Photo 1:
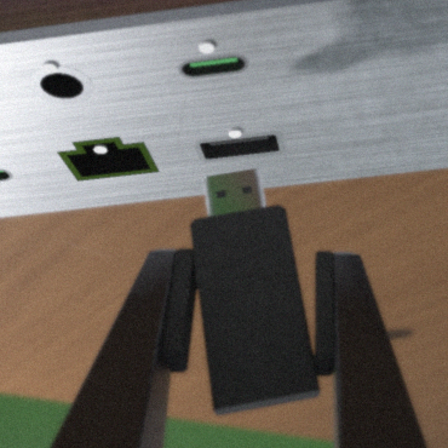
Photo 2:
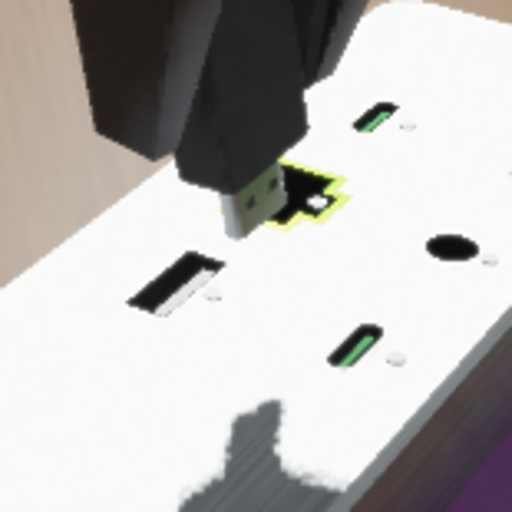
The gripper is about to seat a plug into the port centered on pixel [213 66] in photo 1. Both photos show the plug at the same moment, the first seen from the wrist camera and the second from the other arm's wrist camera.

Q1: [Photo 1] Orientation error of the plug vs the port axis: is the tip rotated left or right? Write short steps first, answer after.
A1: Tip at [231, 174]
30 mm back along its center line: [265, 391]
If it were straight, that would be at [234, 388]
The difference has a component of 32.0 px right
At about 8.17 px/mm, that's 32.0 / 8.17 = 3.9 mm
Its back end leans asin(3.9 / 30) = 7° that way, so its tip points left
Final answer: left
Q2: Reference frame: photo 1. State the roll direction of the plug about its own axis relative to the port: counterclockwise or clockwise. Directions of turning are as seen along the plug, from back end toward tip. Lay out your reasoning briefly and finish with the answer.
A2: Across its tip, its midline runs from [203, 178] to [259, 169]
Matched to the port, that would run from [203, 180] to [259, 168]
So it's rolled about 6° clockwise
Final answer: clockwise
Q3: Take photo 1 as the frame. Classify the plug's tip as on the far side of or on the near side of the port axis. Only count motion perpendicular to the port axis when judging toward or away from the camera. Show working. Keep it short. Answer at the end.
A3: Photo 1: tip at [231, 174], port at [213, 66]
Photo 2: tip at [256, 220], port at [355, 346]
Let g be the gap along the axis, d the offset away from photo 1's camera, and s the offset to the right in photo 1
s ≈ 2.4 mm
In photo 1 it looks 15.4 mm out along the axis: 0.77 g + 0.64 d - 0.01 s = 15.4
In photo 2 it looks -10.4 mm across the axis (right is positive): -0.8 d - 0.6 s = -10.4
Solving: g = 10.7 mm, d = 11.2 mm
Final answer: far side
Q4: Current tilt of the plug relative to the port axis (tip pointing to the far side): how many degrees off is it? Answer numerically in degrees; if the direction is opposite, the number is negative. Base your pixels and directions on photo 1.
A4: -7
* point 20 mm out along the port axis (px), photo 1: [213, 192]
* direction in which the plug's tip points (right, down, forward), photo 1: [-0.17, -0.88, 0.45]
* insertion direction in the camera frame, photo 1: [-0.05, -0.82, 0.57]
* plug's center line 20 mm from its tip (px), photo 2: [224, 34]
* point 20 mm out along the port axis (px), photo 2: [368, 167]
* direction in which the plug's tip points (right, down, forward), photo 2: [0.12, 0.79, 0.60]
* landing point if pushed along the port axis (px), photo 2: [253, 311]
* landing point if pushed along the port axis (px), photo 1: [230, 114]
